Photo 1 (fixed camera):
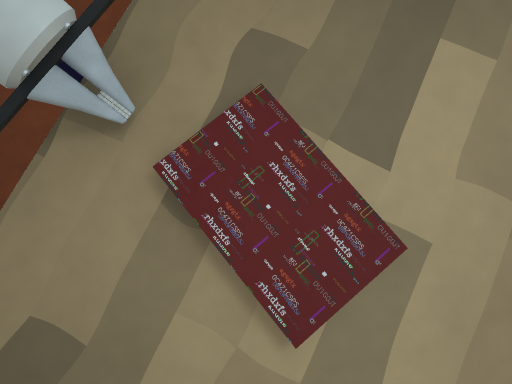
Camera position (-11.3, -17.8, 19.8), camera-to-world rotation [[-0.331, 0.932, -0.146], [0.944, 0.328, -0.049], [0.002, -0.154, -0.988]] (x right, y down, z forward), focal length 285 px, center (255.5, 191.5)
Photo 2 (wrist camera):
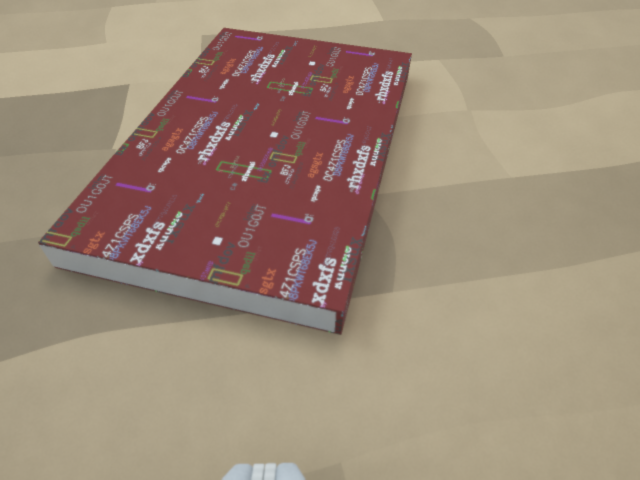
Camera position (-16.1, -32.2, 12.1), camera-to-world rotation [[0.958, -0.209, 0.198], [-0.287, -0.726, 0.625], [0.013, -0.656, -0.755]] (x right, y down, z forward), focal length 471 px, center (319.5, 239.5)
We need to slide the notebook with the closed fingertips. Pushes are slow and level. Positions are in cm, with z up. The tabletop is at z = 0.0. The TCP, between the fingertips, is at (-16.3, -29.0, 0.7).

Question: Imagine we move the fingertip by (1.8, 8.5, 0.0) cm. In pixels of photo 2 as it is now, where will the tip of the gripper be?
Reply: (262, 202)

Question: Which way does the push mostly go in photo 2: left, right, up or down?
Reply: up

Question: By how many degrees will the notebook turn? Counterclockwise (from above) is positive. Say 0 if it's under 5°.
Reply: 0
